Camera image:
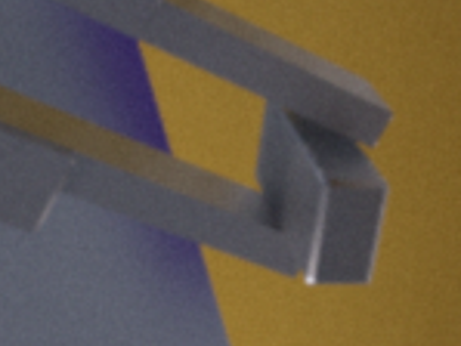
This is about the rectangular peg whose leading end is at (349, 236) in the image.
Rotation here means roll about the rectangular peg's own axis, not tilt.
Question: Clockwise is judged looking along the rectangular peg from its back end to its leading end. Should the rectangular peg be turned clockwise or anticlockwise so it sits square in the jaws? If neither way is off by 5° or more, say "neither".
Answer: anticlockwise
